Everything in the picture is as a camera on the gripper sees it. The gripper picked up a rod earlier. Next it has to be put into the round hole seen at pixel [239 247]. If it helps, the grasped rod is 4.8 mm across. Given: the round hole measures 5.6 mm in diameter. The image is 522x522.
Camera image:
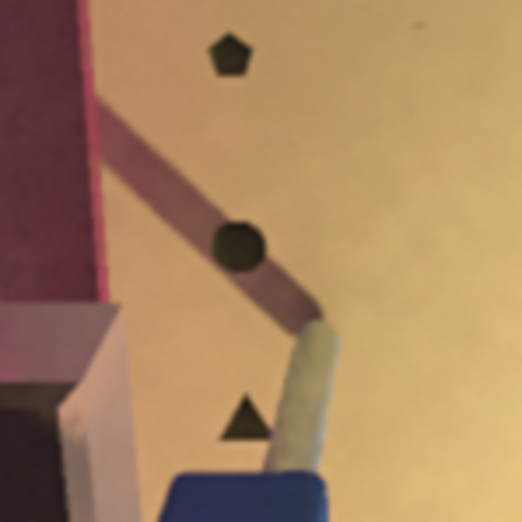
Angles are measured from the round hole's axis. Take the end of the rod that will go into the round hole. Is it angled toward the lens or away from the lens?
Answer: Toward the lens
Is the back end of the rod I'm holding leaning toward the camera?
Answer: No.
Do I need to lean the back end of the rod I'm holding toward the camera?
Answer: Yes.
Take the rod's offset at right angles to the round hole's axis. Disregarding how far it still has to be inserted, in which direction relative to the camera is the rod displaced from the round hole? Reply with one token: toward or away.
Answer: away
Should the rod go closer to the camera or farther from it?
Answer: Closer
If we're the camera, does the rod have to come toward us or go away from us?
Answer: toward us
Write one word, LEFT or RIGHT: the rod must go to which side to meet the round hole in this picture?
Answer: LEFT
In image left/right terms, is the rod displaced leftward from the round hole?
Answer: No
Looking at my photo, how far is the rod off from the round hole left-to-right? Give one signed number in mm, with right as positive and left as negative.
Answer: +10.0 mm
